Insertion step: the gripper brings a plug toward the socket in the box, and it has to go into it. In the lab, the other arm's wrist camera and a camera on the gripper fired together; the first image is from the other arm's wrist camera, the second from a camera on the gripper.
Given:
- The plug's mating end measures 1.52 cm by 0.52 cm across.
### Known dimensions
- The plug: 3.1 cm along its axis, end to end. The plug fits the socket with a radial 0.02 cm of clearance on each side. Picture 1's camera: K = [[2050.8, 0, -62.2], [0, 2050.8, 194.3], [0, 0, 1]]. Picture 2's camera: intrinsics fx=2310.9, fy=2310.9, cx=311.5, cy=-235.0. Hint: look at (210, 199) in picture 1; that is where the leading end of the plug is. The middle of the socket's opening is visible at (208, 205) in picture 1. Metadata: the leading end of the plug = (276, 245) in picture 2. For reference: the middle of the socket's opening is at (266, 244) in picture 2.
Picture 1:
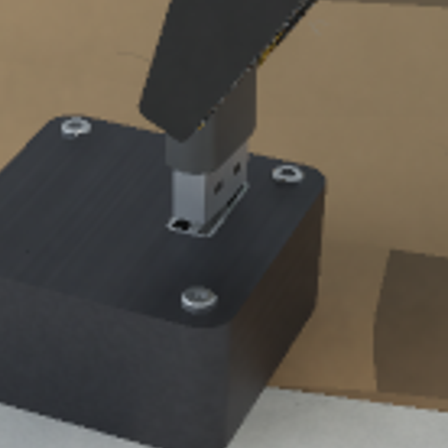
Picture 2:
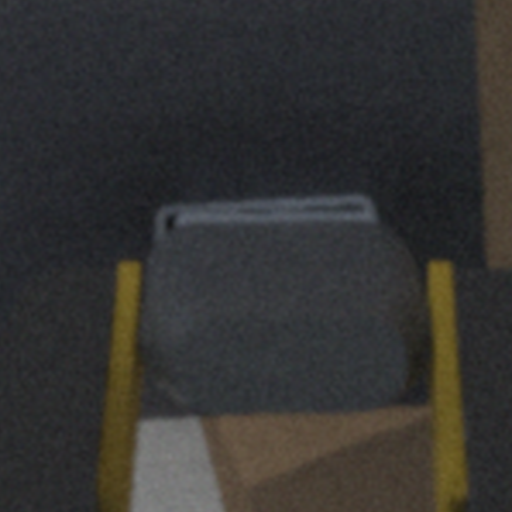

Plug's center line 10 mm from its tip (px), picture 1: (211, 138)
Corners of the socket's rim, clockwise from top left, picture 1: (210, 176), (245, 184), (207, 235), (170, 227)
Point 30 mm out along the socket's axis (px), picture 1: (217, 20)
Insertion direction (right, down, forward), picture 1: [0.03, 0.85, 0.52]
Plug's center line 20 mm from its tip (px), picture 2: (284, 316)
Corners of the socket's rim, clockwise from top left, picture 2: (163, 214), (365, 203), (368, 274), (168, 285)
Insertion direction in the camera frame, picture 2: [0.00, -0.08, 1.00]
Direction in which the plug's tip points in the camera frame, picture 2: [-0.04, -0.04, 1.00]
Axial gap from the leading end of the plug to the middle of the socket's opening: 0.6 mm
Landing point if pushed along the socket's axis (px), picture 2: (276, 243)
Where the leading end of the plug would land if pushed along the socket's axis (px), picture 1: (210, 202)
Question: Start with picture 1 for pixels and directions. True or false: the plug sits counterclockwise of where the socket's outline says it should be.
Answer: False.
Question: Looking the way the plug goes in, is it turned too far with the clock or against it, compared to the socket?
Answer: With it
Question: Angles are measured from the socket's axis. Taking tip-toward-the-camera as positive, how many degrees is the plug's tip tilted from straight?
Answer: 3 degrees
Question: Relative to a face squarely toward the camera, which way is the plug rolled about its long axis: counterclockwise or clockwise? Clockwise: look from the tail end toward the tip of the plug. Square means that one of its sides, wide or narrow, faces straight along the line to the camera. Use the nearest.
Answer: Clockwise
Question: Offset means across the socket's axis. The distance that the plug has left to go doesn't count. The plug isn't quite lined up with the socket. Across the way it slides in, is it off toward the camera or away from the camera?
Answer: away
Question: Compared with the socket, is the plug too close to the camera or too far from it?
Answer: Too far
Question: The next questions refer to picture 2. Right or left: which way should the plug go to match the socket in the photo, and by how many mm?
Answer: Left, 0.8 mm
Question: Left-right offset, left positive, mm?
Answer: -0.8 mm
